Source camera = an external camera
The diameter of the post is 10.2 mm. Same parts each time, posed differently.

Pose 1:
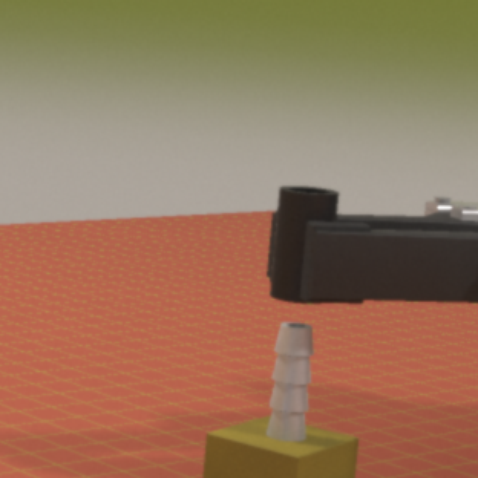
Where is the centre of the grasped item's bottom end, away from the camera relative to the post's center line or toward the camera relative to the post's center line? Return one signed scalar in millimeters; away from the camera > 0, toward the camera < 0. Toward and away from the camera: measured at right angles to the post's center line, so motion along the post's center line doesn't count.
0.0
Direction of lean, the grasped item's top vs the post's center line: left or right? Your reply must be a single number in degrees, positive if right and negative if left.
0
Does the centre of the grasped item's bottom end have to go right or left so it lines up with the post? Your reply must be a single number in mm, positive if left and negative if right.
0.0
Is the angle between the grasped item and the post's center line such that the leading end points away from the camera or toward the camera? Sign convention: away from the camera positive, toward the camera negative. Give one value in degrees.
0
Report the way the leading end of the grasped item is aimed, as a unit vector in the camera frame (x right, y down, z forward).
[-0.08, 0.98, 0.17]
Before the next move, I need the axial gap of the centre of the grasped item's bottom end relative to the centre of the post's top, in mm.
7.1 mm

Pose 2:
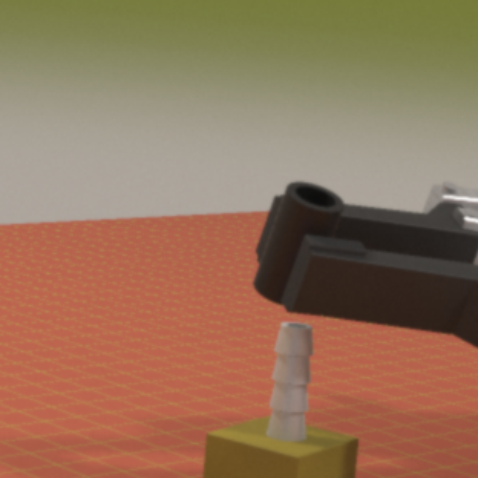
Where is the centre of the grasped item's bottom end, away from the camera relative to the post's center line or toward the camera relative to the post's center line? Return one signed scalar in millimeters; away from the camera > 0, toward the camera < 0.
-3.4
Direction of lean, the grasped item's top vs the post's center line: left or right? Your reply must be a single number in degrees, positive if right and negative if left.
13
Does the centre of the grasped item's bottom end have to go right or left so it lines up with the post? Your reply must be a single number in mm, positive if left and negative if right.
-4.7
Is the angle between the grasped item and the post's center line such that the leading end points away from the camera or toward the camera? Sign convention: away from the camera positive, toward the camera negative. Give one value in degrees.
16
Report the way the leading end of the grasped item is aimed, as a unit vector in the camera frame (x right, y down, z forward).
[-0.27, 0.85, 0.45]
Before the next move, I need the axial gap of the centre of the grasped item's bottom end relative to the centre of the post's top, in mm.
8.9 mm

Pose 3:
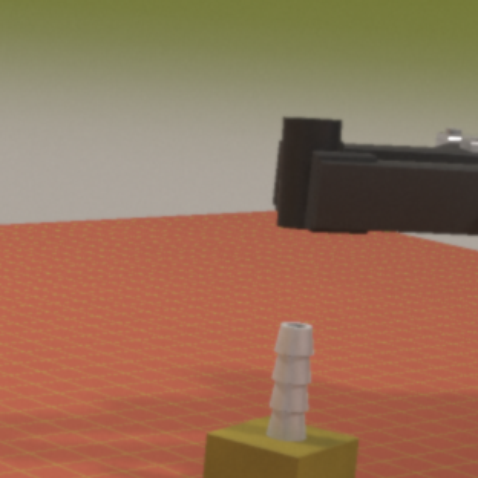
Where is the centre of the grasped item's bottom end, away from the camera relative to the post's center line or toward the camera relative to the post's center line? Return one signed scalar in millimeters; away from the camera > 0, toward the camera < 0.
2.9
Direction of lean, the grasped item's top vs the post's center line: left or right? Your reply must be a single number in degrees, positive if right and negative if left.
-2
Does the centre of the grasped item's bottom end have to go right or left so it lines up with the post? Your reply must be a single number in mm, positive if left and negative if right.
0.1
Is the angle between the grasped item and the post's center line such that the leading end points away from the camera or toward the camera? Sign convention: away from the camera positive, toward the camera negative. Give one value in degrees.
-4
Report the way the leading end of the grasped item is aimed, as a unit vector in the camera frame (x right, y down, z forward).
[-0.05, 0.99, 0.10]
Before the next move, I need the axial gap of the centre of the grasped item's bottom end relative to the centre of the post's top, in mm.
24.9 mm

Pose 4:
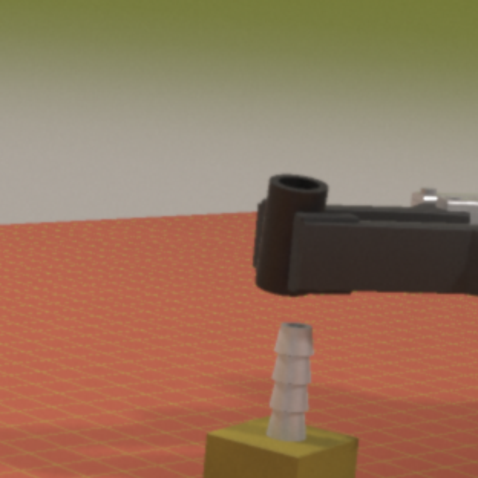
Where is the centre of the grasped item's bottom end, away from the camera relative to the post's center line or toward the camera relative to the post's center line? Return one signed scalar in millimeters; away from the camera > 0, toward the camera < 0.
2.2
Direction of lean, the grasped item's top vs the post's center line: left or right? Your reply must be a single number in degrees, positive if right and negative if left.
3
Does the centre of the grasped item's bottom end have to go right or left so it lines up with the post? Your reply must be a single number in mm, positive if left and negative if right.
-4.2
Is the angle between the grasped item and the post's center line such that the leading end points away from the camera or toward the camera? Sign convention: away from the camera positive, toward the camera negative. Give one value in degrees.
9
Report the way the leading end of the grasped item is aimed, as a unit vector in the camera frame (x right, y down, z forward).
[-0.11, 0.94, 0.33]
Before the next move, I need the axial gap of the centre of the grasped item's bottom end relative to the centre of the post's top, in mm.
9.3 mm

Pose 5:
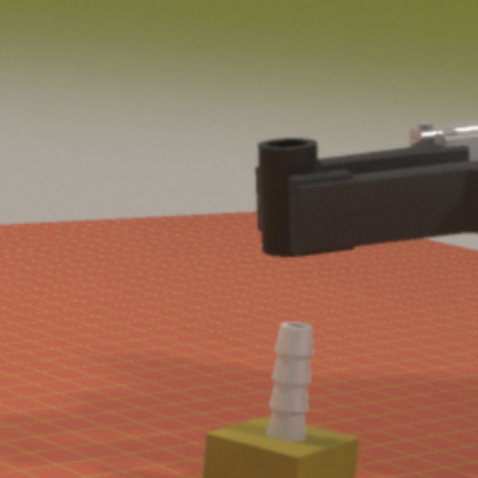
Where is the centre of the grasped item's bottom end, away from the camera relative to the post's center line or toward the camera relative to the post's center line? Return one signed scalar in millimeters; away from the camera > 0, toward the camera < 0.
4.9
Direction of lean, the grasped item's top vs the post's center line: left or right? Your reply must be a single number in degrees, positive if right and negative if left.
-7
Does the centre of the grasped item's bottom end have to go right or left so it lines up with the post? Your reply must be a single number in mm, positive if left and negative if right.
-3.1
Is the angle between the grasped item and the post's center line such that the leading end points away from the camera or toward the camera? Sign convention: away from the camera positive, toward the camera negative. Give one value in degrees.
5
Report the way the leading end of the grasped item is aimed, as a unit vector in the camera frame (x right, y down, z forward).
[0.06, 0.97, 0.25]
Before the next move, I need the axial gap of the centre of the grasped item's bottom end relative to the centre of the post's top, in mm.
18.5 mm

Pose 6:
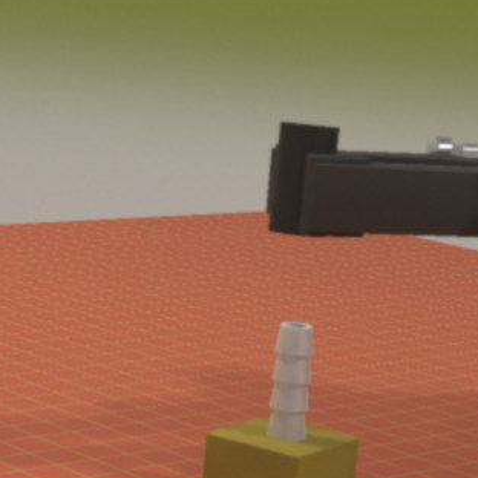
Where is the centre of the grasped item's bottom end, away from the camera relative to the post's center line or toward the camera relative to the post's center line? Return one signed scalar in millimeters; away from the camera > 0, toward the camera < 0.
-0.9
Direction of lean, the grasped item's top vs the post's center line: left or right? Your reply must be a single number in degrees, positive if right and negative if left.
1
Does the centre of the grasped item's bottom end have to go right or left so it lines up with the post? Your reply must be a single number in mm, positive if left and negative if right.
-2.0
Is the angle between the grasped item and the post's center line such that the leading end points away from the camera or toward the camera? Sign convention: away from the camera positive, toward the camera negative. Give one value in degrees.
-5
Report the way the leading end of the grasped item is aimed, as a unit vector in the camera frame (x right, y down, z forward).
[-0.11, 0.99, 0.08]
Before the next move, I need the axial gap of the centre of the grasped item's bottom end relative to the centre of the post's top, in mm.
23.7 mm

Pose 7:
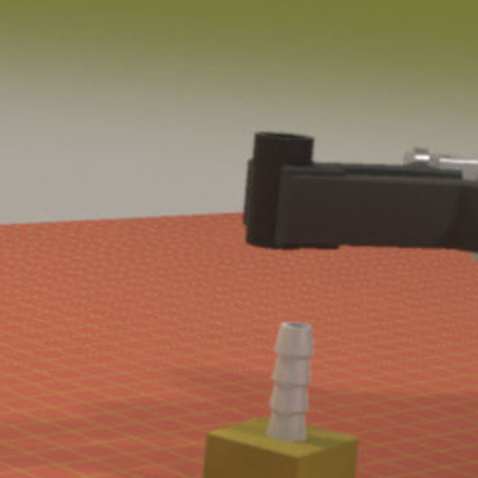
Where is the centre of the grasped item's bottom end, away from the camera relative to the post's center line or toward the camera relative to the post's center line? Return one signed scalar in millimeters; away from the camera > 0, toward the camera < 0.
-1.6
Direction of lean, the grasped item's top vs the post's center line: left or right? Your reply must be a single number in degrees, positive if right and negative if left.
0
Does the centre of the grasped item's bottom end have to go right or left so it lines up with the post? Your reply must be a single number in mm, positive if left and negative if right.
-7.4
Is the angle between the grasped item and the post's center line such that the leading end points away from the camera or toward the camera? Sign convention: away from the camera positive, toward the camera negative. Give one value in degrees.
0
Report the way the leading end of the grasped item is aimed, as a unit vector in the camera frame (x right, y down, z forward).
[-0.08, 0.98, 0.17]
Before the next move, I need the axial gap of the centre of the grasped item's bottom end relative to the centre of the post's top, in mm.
20.5 mm

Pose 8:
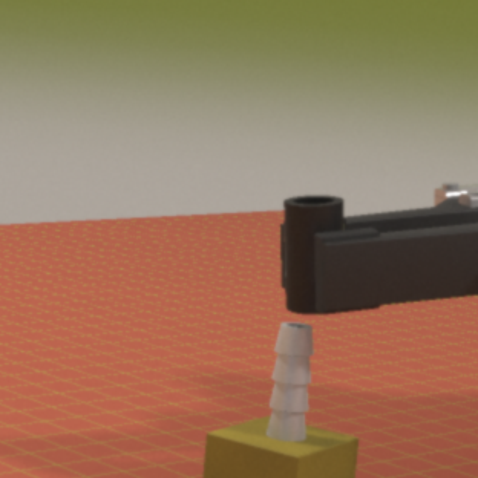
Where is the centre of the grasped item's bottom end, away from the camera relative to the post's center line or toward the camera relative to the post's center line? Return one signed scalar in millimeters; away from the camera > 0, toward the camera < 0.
-0.9
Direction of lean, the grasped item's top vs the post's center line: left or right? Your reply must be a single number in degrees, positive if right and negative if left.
-6
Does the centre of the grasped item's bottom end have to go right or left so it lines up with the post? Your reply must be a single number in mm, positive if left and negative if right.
4.4
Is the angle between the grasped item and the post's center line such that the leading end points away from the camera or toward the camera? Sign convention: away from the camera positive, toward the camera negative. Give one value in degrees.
3
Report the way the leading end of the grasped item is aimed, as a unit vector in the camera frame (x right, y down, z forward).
[0.04, 0.98, 0.21]
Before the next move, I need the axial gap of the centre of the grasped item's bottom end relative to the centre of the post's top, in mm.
5.1 mm
